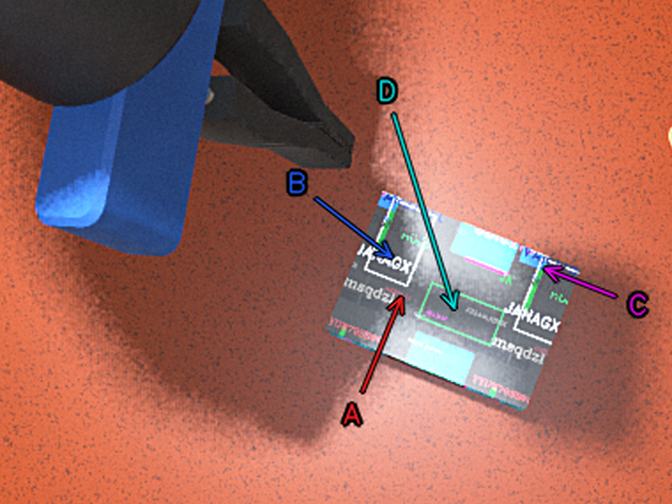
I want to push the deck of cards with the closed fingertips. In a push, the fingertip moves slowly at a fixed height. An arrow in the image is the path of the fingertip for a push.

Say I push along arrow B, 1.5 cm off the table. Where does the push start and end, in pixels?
From [316, 198] to [391, 256]

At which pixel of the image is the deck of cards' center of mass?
[453, 302]

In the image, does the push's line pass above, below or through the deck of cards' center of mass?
Through it

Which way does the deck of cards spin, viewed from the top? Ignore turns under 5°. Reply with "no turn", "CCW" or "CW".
no turn
